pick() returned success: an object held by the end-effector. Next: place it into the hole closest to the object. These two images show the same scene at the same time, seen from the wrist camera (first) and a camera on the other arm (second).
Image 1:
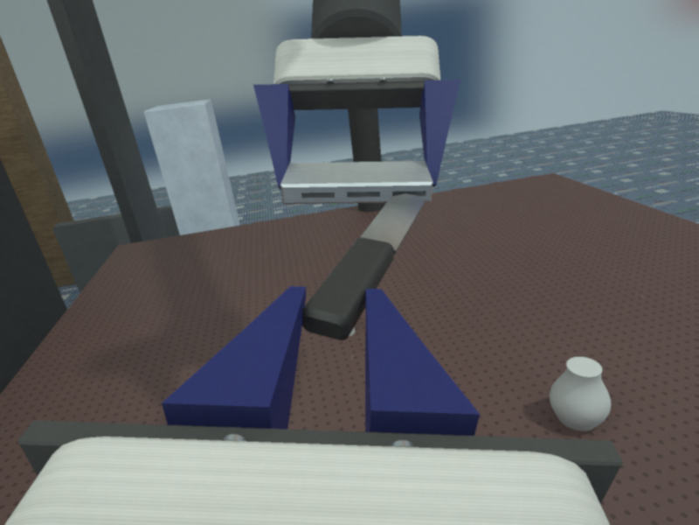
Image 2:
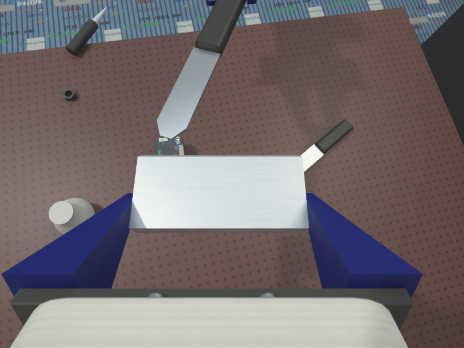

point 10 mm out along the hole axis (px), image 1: (410, 200)
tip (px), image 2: (165, 137)
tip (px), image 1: (411, 195)
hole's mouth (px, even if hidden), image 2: (165, 159)
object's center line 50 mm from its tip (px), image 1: (384, 235)
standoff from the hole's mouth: 11 mm
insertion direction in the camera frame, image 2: [0.00, 0.94, -0.35]
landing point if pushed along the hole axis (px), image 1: (409, 187)
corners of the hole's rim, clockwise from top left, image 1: (392, 191), (426, 190), (425, 196), (392, 196)
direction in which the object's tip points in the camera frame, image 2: [-0.33, 0.88, -0.33]
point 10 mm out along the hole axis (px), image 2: (167, 142)
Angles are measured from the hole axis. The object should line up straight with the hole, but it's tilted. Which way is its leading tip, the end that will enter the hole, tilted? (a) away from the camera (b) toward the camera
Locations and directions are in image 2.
a
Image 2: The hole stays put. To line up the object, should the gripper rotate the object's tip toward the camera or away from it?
Rotate the tip 5° toward the camera.
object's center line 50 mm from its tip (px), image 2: (199, 67)
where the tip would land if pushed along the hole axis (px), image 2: (164, 156)
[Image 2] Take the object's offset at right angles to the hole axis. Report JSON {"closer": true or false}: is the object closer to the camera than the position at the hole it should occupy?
{"closer": true}
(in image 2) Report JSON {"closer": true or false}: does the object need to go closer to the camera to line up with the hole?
{"closer": false}
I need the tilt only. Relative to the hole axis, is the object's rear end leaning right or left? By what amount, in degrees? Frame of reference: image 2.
right, 19°
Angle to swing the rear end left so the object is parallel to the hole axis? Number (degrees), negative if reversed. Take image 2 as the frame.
+19
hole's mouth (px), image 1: (409, 193)
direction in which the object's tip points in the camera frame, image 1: [0.35, -0.49, 0.80]
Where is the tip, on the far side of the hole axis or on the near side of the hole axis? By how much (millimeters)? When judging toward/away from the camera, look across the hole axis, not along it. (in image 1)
near side, 3 mm
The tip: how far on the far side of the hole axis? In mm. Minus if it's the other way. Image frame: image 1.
-3
